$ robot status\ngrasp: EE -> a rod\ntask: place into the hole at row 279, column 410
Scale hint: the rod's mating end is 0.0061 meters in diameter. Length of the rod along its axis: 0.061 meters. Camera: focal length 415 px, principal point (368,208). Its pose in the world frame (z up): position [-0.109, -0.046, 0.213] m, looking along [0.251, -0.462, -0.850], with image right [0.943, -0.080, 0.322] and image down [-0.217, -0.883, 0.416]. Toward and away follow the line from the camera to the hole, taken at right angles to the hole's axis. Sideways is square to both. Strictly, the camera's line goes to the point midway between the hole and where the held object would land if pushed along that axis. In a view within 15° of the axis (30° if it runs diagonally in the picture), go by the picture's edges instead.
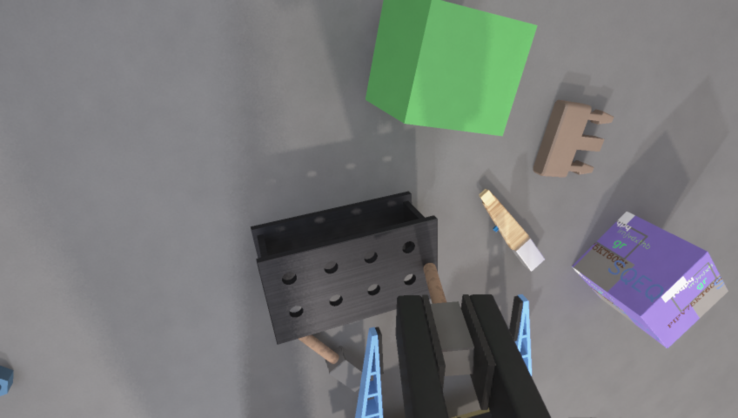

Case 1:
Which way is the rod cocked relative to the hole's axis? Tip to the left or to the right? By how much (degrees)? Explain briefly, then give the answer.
Tip at (429,267)
50 mm back along its center line: (450,341)
If it were straight, that would be at (488,338)
The difference has a component of 32.0 px to the left
At about 2.64 px/mm, that's 32.0 / 2.64 = 12.1 mm
Its tail end leans asin(12.1 / 50) = 14° that way, so its tip points to the right
Answer: 14 degrees right
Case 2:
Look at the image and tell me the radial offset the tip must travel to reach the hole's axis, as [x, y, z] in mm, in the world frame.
[-10.0, -4.6, 0.0]
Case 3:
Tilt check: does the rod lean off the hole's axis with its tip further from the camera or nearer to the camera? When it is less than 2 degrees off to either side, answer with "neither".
further
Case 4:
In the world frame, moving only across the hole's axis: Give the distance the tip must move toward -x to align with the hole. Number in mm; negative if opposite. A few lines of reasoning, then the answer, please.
Move to the right ≈ -11.0 mm, along [0.88, 0.48, 0.00]
Move further from the camera ≈ -0.8 mm, along [0.48, -0.88, 0.00]
x: -11.0 × 0.88 + -0.8 × 0.48 = -10.1 mm
Answer: 10.1
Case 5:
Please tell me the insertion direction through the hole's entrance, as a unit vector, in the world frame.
[0.00, 0.00, -1.00]
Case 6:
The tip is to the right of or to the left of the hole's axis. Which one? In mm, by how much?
11.0 mm right
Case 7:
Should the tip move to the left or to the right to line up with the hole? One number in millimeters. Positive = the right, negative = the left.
-11.0
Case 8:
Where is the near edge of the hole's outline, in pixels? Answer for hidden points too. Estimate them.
(406,275)
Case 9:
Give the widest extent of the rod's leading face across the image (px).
11
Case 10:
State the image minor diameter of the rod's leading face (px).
9
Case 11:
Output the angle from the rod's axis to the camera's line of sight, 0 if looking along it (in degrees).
35
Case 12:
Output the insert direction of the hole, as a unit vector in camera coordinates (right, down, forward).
[-0.32, -0.42, 0.85]
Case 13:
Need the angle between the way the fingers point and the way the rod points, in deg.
0
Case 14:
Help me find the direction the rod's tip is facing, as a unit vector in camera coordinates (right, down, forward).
[-0.02, -0.43, 0.90]
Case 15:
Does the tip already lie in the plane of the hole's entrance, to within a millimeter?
yes
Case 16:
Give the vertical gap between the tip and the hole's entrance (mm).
0.9
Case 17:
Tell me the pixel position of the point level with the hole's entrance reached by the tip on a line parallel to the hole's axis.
(428,266)
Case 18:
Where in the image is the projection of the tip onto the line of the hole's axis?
(410,280)
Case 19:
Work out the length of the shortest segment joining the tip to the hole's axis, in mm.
11.0
